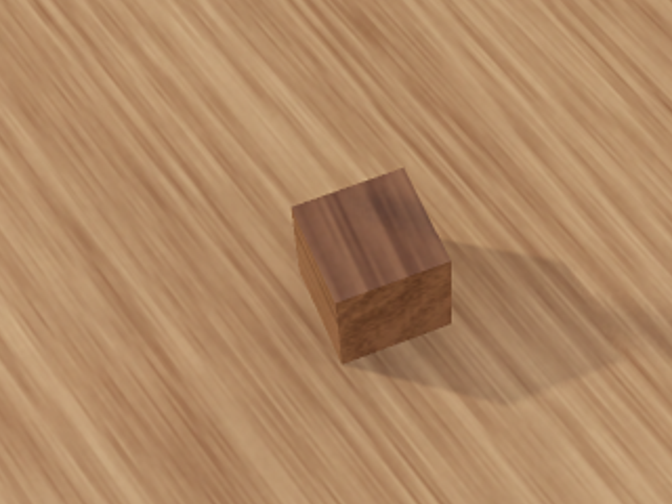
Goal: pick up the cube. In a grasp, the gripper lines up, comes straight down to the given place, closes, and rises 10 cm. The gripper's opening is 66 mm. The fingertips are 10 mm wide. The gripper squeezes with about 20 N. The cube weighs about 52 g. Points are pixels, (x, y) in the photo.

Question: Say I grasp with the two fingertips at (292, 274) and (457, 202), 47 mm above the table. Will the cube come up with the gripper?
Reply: No.
